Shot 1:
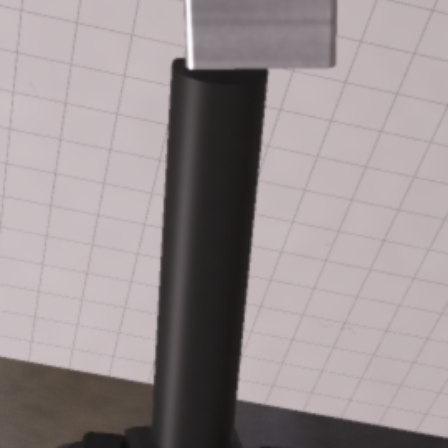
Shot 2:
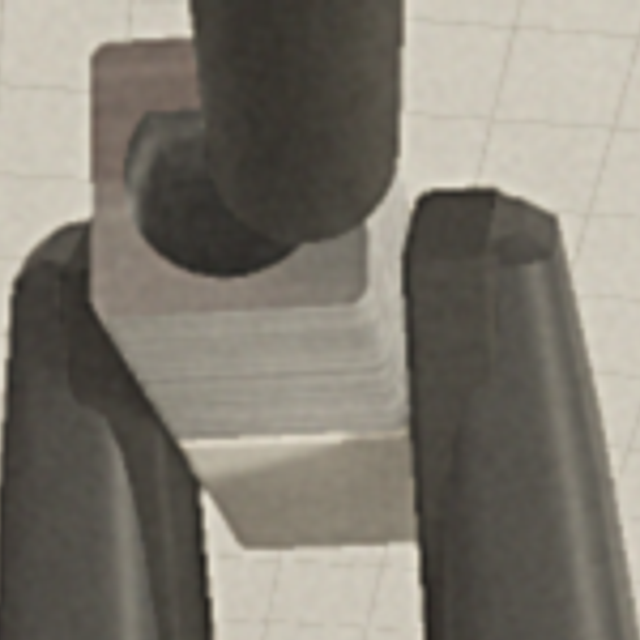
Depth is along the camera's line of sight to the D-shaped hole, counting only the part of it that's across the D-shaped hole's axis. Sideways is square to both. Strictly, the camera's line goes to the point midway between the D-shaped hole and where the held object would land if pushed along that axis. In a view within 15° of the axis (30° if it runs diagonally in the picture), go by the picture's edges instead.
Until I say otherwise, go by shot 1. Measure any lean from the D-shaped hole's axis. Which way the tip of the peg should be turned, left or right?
It should be turned to the left.
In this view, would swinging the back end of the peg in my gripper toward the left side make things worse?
Yes
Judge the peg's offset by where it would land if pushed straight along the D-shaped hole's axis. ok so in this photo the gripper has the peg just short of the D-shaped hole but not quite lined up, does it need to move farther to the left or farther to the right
farther to the right
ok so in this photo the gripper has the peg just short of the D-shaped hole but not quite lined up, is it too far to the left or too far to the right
too far to the left
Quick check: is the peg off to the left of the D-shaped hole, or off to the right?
It's off to the left.
